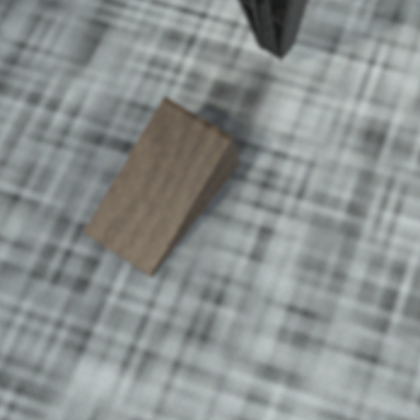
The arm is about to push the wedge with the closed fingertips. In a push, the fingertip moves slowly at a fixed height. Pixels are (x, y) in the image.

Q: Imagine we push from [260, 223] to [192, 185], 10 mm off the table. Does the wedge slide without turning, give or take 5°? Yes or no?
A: Yes
